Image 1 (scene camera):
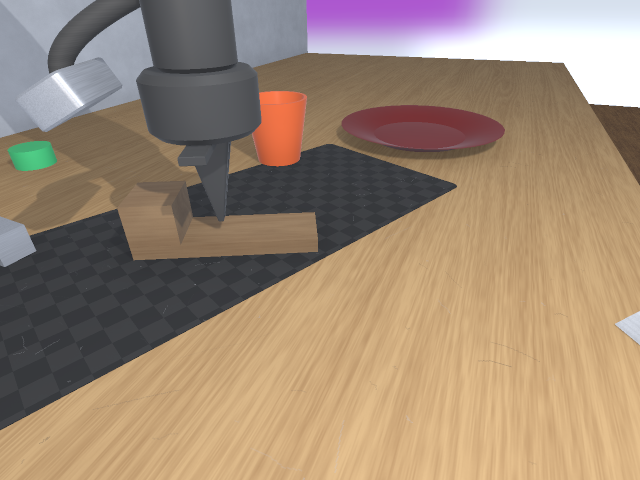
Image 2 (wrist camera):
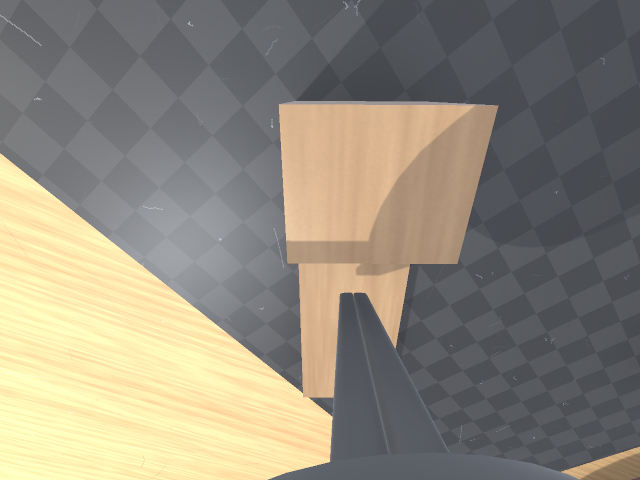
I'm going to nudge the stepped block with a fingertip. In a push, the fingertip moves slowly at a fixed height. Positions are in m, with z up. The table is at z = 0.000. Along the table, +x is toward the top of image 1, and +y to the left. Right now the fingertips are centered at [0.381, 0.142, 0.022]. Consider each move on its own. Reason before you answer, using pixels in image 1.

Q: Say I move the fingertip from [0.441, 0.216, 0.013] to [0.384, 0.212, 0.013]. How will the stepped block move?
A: Center of mass: [199, 225]
Path: [160, 198] to [142, 227]
Looking along the push, its line passes 0.051 m right of the center of mass.
Pushing on the right turns it counterclockwise.
Answer: It slides, and turns counterclockwise by about 15° (seen from above).

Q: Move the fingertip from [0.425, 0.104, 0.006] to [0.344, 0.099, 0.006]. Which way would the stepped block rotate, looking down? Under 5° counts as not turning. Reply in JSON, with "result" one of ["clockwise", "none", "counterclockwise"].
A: Center of mass: [199, 225]
Path: [273, 211] to [270, 258]
Looking along the push, its line passes 0.060 m left of the center of mass.
Pushing on the left turns it clockwise.
Answer: {"result": "clockwise"}

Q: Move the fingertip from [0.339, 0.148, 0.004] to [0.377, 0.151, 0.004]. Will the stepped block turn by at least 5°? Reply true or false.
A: Center of mass: [199, 225]
Path: [205, 265] to [213, 239]
Looking along the push, its line passes 0.010 m right of the center of mass.
Pushing on the right turns it counterclockwise.
Answer: true
